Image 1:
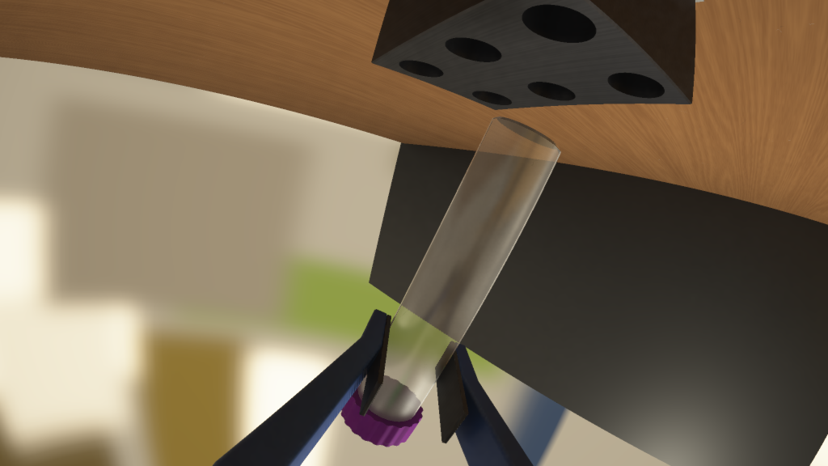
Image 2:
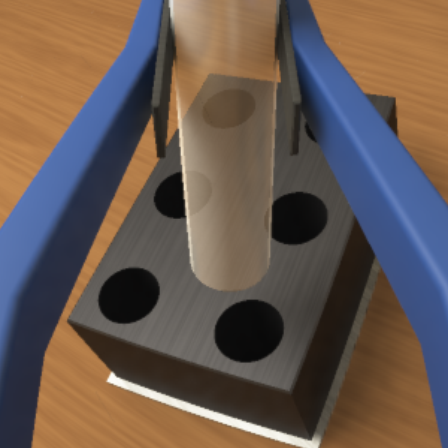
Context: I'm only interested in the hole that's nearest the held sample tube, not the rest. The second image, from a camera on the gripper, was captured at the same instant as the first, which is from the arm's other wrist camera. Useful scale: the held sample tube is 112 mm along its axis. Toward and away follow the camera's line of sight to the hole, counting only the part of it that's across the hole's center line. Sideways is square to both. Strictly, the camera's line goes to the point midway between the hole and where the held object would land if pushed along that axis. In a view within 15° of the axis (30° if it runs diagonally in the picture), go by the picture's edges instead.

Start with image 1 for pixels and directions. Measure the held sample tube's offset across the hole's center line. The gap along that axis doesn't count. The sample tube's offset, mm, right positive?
-3.3 mm
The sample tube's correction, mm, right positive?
3.3 mm
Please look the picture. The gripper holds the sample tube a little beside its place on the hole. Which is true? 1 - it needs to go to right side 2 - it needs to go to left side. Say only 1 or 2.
1
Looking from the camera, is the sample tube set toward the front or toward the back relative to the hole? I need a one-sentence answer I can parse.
It is set toward the back.
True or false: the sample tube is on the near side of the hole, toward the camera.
False
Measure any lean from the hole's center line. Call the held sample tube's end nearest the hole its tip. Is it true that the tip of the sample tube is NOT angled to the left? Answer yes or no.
yes
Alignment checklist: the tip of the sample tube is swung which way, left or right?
right
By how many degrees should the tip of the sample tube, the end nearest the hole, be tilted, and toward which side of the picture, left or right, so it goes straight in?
12.8° to the left
